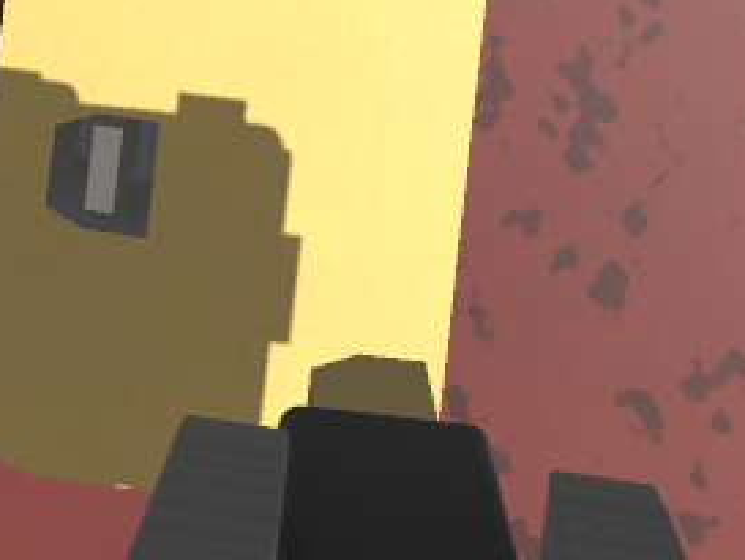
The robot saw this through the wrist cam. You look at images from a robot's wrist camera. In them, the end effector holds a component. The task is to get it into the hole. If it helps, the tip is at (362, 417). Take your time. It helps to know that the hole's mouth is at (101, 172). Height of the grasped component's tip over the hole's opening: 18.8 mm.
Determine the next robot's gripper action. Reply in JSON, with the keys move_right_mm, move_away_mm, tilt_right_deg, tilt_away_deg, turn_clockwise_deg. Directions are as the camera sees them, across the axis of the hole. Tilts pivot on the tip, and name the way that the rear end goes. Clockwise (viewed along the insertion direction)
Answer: {"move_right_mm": -22.0, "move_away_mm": -3.0, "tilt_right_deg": -4, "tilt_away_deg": 1, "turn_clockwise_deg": 0}

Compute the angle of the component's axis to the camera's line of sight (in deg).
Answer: 26 degrees

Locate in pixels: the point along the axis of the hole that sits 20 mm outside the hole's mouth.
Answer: (44, 278)

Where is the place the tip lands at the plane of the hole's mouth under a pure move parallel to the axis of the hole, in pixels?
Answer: (368, 295)
